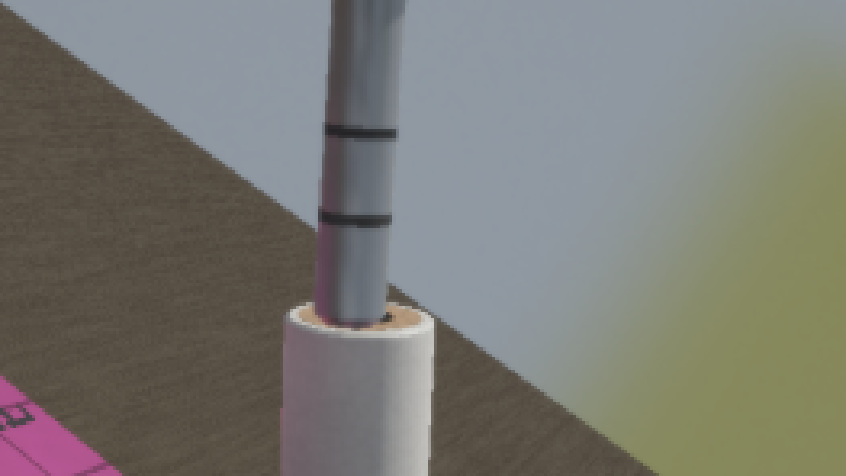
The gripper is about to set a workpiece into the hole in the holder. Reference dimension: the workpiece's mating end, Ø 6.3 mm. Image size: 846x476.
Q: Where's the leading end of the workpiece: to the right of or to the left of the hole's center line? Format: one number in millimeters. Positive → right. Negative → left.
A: -1.0
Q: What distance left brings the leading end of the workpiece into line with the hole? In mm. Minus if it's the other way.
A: -1.0
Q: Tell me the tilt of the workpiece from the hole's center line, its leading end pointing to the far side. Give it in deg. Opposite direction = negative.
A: -1.4
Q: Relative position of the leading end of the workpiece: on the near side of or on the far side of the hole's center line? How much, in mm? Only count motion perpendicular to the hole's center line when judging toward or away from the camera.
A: Near side, 15.9 mm
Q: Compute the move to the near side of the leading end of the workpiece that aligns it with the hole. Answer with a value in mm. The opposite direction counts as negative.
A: -15.9
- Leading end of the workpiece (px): (348, 323)
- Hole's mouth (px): (359, 316)
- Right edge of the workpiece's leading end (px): (373, 325)
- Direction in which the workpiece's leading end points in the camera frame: [-0.07, 0.98, 0.16]
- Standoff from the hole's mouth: 3.0 mm
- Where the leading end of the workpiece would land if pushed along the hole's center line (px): (347, 356)
